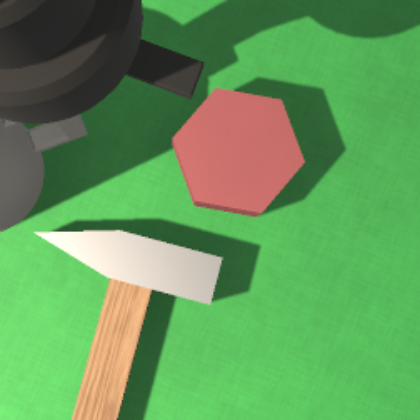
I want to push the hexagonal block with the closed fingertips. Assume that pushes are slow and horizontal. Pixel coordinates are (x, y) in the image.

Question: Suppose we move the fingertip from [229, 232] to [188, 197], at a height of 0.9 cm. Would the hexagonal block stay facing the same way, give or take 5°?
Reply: No
